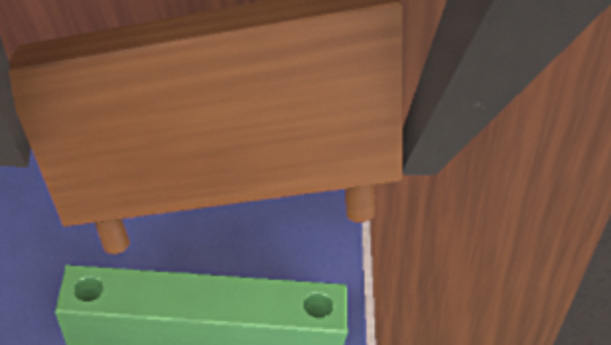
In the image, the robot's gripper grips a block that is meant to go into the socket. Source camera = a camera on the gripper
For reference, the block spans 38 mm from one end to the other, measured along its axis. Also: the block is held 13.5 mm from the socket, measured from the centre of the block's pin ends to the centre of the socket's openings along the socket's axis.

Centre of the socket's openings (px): (202, 297)
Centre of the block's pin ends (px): (235, 232)
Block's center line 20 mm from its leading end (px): (216, 135)
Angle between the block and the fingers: 26°
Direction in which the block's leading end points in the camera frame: [0.19, 0.71, 0.68]
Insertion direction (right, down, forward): [-0.01, 0.51, 0.86]
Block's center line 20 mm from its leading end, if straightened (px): (240, 154)
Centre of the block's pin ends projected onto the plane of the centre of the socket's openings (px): (233, 273)
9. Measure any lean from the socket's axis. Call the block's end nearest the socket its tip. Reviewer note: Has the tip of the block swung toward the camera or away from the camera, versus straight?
The tip has swung 16° toward the camera.
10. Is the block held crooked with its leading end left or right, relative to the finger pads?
Right
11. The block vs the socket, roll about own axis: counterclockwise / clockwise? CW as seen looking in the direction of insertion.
Counterclockwise
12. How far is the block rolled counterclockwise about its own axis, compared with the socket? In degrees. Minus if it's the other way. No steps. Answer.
3
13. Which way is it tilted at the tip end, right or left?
right
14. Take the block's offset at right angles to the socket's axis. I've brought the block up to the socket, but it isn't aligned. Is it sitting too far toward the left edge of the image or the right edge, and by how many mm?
The right edge, 5.9 mm
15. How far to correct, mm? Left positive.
5.9 mm
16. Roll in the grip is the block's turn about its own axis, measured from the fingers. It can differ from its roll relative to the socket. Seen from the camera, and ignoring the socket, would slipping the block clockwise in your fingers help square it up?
No
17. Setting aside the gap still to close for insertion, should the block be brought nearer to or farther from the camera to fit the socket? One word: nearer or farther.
nearer
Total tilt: 19°
